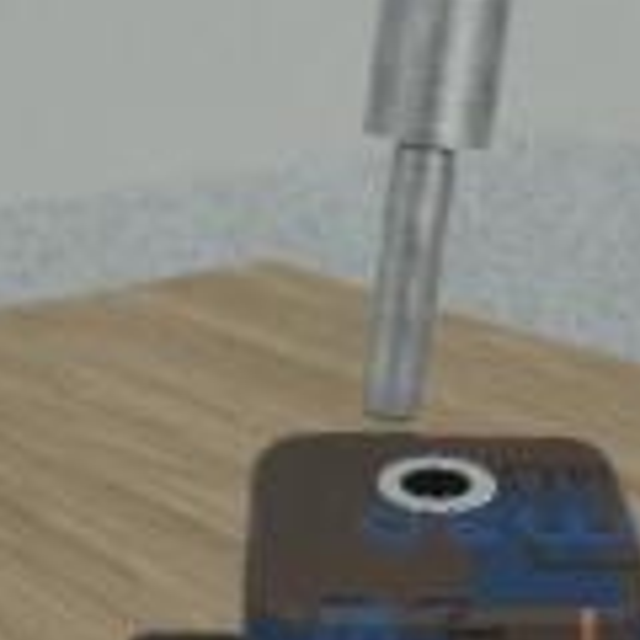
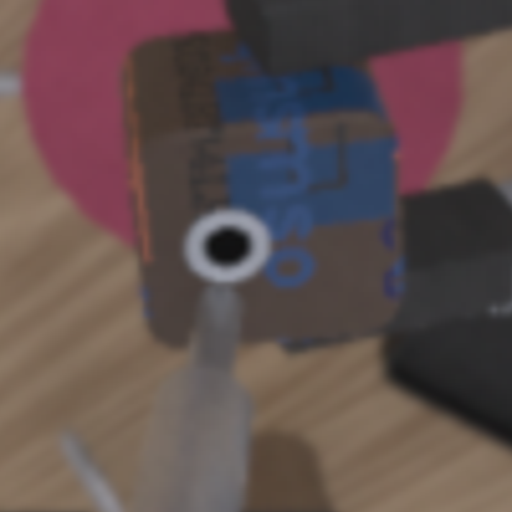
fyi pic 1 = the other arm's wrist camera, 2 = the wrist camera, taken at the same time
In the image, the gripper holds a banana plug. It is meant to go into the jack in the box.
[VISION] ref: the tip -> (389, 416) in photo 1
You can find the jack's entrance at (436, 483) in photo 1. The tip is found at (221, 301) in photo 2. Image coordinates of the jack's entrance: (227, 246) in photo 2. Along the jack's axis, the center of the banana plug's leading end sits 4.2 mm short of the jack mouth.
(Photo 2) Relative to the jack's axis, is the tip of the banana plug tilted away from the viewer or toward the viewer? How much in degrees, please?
8° away
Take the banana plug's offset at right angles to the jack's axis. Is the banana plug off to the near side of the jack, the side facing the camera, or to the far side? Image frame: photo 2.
far
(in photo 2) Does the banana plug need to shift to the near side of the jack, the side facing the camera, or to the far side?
near
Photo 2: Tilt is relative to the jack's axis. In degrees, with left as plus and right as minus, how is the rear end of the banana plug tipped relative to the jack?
+9°
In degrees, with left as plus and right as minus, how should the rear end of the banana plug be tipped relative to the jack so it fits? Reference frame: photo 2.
-9°
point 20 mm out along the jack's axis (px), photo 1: (444, 186)
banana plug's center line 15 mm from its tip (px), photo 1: (420, 186)
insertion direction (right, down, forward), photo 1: [0.00, 0.93, 0.36]
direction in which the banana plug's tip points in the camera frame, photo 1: [-0.12, 0.97, 0.21]
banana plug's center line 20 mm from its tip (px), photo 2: (200, 421)
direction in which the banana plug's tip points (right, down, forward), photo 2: [0.17, -0.45, 0.87]
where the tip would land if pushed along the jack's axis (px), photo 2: (217, 275)
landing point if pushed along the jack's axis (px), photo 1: (388, 475)
